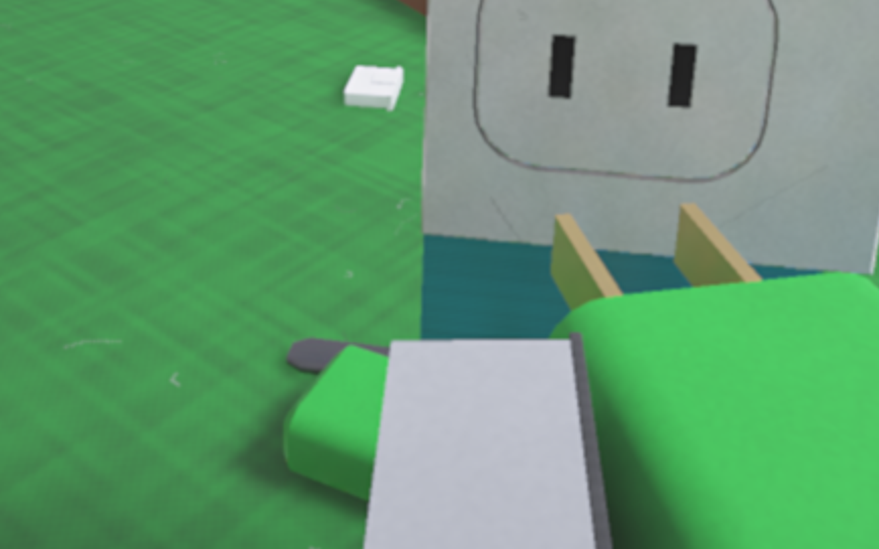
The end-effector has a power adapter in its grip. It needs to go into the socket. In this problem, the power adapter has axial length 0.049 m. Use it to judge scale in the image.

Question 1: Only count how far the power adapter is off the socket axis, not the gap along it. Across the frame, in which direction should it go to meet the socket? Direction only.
right
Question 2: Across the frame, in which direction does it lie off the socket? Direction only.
left
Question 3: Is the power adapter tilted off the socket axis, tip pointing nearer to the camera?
Yes
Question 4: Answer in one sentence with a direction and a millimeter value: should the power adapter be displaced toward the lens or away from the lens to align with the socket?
It should be displaced 11 mm toward the lens.
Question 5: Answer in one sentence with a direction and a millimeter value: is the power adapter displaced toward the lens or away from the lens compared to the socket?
It is displaced 11 mm away from the lens.
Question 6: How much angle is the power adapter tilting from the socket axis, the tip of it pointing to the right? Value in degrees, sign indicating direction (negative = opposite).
-18
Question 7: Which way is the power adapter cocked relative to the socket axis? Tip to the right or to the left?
Left
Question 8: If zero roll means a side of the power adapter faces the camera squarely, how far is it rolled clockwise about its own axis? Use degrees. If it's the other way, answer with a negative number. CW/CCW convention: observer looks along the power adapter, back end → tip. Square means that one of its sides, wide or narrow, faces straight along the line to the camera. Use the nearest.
35
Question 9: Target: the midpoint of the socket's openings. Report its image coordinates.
[621, 71]
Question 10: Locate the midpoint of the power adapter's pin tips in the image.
[621, 235]
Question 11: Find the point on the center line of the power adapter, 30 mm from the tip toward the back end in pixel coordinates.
[786, 469]
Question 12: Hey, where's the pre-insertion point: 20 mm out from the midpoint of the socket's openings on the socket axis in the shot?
[635, 161]
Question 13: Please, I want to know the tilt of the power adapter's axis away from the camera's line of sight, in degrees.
39°
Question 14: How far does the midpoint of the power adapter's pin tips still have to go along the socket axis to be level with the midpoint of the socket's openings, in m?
0.014 m
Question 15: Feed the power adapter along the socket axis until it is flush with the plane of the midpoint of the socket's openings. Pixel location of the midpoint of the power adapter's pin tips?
[613, 165]
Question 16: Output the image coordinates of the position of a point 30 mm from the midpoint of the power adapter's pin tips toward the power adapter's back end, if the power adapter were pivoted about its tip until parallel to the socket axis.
[647, 473]
